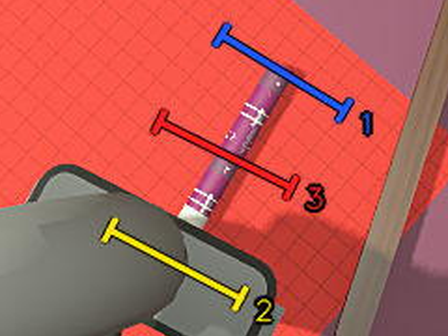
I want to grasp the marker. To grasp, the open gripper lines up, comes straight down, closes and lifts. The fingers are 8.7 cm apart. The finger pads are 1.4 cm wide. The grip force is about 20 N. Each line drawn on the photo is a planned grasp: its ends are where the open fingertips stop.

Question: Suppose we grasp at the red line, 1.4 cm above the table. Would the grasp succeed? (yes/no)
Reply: no
